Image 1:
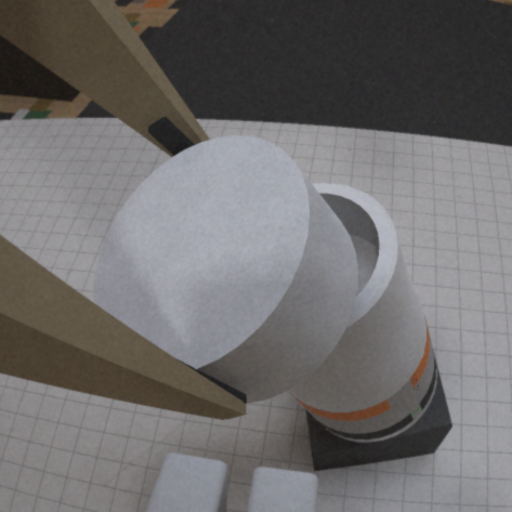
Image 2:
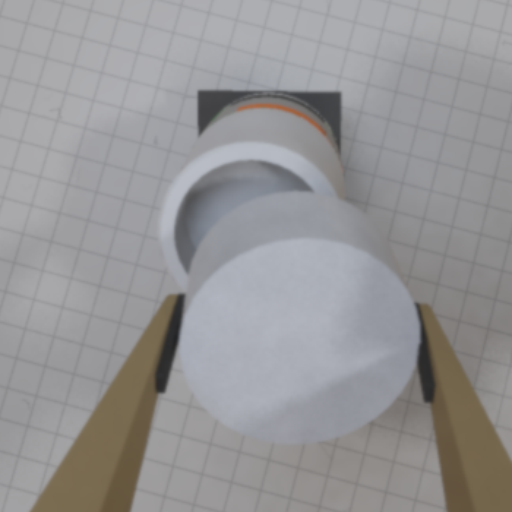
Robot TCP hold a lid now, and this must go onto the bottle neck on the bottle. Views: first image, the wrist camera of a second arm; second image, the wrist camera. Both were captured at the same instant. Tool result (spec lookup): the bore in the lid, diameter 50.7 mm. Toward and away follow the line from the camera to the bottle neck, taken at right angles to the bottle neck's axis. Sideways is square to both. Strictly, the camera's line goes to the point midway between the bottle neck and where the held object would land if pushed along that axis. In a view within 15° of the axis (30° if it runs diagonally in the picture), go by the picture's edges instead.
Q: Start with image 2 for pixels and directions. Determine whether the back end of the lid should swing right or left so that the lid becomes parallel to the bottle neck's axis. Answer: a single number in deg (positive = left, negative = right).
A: +6
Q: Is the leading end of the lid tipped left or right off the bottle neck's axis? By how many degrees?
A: Left, 6°
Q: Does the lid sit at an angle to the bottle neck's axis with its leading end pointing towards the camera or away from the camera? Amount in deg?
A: Towards, 8°
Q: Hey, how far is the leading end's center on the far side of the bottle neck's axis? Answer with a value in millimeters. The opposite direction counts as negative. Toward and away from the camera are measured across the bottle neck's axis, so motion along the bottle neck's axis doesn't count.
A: +10
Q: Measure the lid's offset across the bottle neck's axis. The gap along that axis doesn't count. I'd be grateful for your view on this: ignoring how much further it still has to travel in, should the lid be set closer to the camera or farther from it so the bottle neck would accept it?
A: closer
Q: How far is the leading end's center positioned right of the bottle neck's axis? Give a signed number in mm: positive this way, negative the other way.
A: +13
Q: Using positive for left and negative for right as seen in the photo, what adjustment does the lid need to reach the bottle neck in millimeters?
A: +13 mm
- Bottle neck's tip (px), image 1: [301, 254]
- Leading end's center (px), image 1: [251, 292]
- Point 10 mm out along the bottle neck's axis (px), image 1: [288, 231]
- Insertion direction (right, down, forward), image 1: [0.30, 0.50, 0.81]
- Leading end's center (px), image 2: [294, 287]
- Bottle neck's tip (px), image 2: [251, 235]
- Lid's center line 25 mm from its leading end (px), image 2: [301, 345]
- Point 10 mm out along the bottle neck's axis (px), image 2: [248, 248]
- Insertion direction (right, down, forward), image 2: [0.00, -0.20, 0.98]
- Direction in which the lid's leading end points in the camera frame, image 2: [-0.09, -0.34, 0.94]
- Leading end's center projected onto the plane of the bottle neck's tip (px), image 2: [294, 279]
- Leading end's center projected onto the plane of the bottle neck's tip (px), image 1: [260, 304]
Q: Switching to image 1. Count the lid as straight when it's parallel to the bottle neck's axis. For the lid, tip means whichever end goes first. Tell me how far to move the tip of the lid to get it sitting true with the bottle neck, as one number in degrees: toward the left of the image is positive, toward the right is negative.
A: 9°
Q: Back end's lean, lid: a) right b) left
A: b
